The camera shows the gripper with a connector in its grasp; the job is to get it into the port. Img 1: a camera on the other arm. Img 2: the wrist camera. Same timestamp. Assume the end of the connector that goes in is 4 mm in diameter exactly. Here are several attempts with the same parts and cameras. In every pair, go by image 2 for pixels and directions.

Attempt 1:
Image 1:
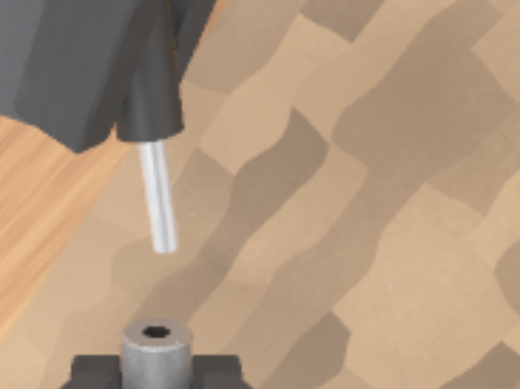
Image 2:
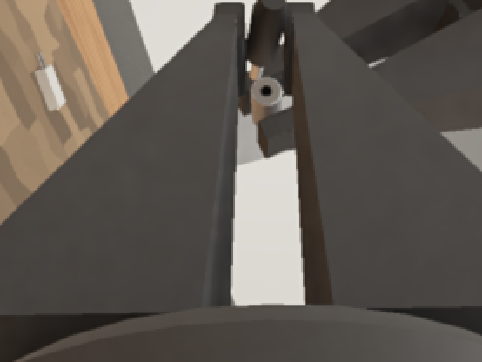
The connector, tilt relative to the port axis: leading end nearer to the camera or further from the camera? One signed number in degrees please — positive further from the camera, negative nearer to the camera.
+6.1
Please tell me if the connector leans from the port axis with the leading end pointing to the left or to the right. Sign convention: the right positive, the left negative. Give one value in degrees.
-6.2
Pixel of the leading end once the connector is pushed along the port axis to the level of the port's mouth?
(255, 91)
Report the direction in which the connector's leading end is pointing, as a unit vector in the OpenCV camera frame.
[-0.12, 0.40, 0.91]
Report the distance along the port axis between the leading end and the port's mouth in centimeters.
1.2 cm

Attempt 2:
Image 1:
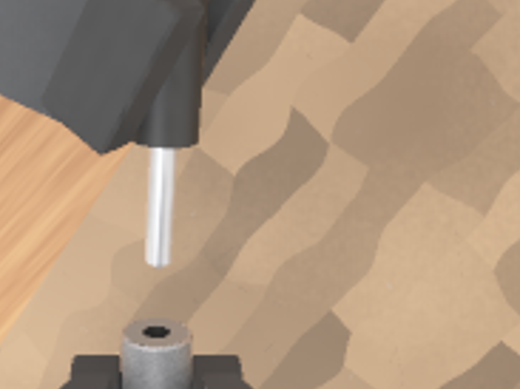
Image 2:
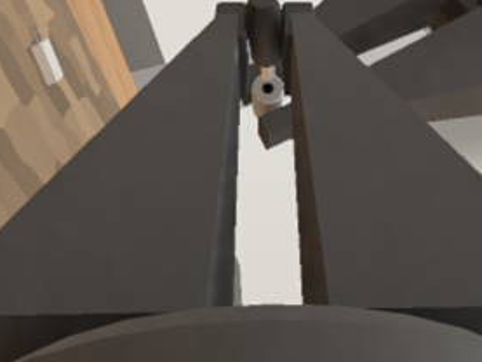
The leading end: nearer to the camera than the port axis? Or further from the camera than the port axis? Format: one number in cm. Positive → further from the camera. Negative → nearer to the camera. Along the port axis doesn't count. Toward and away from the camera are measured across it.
0.0
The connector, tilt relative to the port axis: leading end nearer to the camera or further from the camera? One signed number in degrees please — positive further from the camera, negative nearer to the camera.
-1.3
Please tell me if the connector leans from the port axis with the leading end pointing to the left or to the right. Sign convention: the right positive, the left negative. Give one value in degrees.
+2.6
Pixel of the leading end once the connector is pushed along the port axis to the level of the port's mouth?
(267, 87)
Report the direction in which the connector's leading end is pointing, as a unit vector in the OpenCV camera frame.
[0.02, 0.42, 0.91]
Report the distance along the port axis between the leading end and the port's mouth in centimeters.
1.1 cm

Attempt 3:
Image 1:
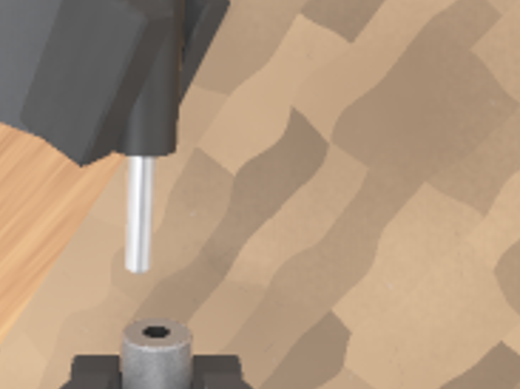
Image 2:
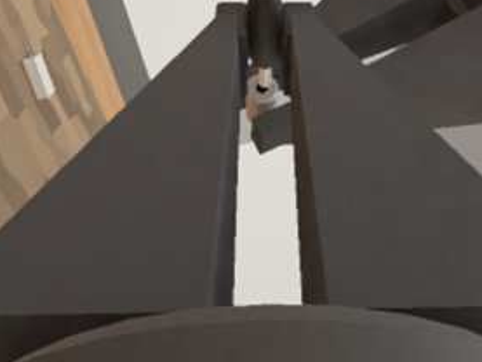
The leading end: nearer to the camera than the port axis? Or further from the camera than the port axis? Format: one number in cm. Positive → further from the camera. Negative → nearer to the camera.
-0.3
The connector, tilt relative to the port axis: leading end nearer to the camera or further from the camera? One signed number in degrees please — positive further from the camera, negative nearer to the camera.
-1.8
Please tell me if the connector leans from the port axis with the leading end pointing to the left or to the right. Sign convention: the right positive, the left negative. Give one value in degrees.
+1.7
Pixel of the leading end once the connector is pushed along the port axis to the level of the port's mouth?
(264, 95)
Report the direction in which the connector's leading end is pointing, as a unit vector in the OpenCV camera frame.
[-0.01, 0.50, 0.87]
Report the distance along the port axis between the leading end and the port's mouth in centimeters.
1.0 cm

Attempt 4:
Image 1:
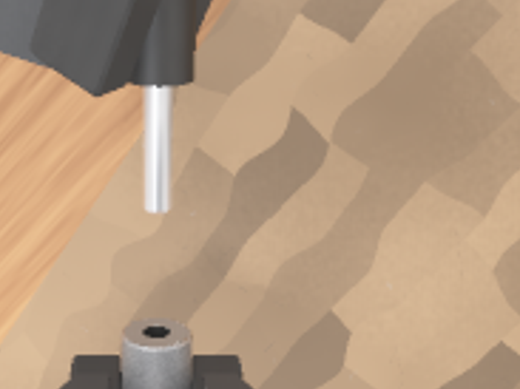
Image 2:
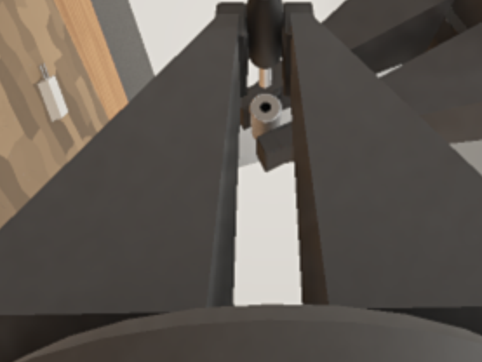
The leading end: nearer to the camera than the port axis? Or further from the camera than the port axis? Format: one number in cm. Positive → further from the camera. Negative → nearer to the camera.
0.0
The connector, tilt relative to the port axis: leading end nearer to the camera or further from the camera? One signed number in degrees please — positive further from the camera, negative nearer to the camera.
-0.2
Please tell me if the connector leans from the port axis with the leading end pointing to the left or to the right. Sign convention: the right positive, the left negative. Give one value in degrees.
-0.3
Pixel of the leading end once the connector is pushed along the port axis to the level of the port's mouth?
(265, 107)
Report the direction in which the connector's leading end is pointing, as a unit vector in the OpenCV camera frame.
[-0.01, 0.50, 0.86]
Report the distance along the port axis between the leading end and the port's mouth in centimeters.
1.9 cm

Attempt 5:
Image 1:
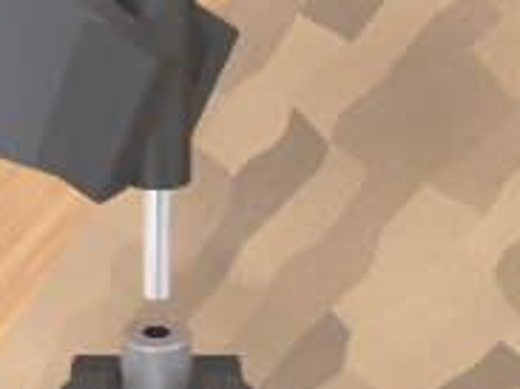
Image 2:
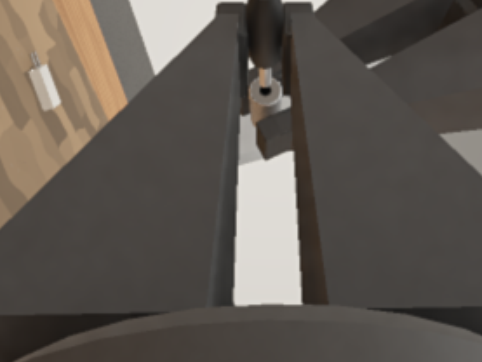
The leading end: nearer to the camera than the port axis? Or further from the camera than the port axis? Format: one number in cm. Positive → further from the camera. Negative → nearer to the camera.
0.0
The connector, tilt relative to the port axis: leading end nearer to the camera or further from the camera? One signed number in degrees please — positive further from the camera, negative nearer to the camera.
0.0
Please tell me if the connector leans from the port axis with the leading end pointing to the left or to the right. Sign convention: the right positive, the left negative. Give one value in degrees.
0.0
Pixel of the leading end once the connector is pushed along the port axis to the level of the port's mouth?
(265, 90)
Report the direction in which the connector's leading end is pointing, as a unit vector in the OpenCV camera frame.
[-0.01, 0.50, 0.87]
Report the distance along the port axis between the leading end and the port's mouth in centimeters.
0.6 cm
